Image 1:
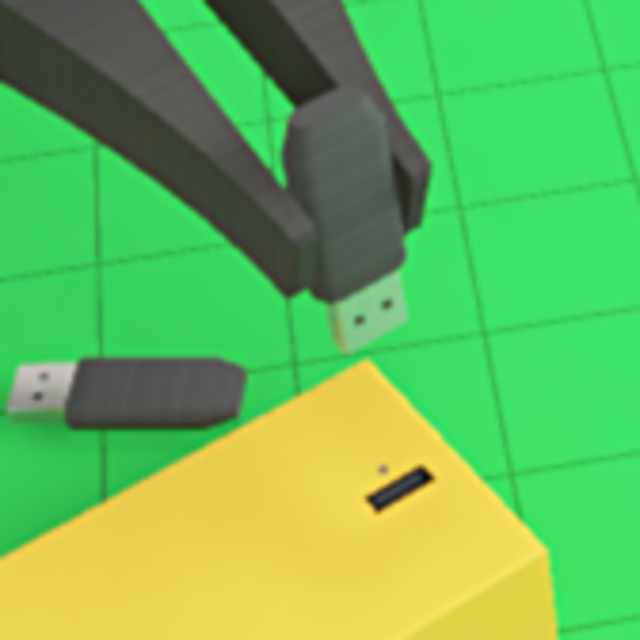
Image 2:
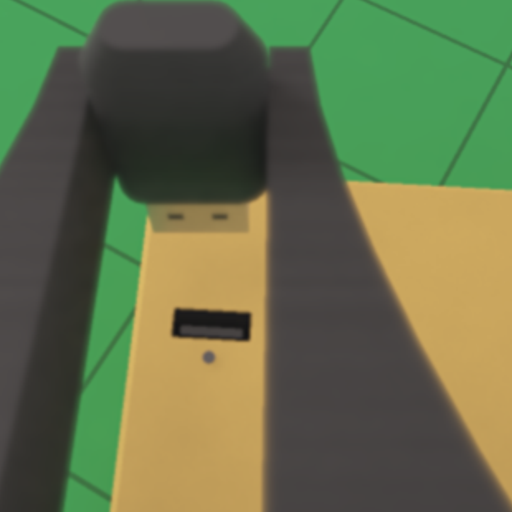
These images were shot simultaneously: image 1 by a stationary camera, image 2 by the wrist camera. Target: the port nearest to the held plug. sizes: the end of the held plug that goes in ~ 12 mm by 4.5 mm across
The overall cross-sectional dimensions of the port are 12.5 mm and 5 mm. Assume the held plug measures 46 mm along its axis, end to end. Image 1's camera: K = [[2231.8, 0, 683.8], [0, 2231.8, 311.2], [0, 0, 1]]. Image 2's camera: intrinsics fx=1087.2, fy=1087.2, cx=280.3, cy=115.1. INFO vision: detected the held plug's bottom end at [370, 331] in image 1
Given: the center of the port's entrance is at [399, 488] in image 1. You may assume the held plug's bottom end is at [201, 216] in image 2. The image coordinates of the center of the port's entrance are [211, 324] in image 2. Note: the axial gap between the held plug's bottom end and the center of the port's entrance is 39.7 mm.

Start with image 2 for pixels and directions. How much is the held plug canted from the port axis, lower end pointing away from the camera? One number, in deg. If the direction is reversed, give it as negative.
3
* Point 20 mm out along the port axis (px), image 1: [385, 412]
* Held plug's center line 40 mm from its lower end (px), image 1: [331, 135]
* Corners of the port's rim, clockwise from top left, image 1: [361, 497], [422, 462], [437, 479], [377, 514]
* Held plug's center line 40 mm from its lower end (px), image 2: [173, 56]
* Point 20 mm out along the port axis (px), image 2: [206, 276]
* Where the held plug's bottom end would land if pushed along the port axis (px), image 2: [212, 323]
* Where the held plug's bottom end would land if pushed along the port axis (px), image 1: [400, 489]
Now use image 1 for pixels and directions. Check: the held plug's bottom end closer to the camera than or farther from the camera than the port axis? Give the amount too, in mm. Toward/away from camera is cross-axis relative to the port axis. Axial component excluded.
Closer, 0.1 mm
